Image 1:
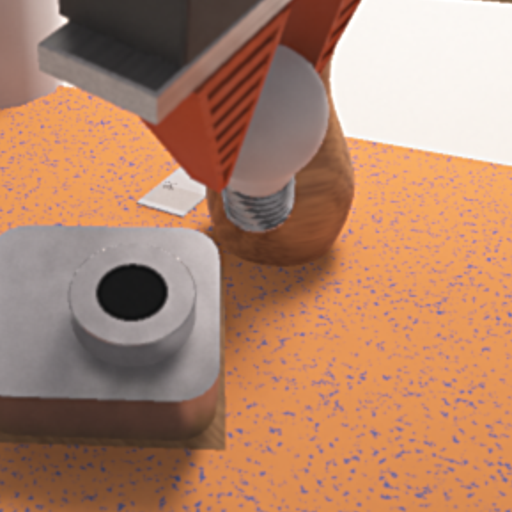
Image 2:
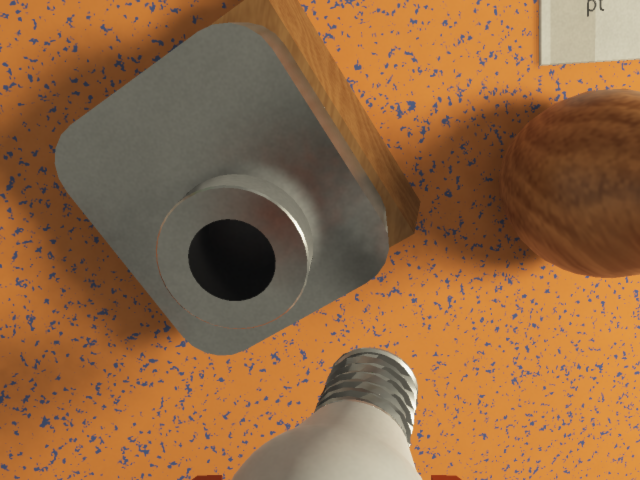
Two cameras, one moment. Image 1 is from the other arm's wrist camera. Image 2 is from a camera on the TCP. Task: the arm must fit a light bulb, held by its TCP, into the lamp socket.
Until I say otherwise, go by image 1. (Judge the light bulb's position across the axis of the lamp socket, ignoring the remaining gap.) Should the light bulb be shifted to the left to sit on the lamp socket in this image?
Yes
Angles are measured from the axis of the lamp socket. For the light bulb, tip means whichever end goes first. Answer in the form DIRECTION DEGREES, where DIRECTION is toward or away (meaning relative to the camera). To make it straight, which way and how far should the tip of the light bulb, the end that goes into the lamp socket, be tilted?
toward 10
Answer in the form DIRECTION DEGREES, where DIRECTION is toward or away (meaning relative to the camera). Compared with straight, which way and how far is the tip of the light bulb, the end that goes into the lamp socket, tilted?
away 10
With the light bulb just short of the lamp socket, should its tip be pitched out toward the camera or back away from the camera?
Out toward the camera
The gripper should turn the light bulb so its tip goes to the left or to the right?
So the tip goes to the left.
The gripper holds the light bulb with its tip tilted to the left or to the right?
The tip is tilted to the right.
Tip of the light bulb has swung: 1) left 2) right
2
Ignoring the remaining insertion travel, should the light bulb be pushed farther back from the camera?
No.
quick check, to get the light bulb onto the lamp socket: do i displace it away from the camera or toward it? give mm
toward the camera, 15.5 mm
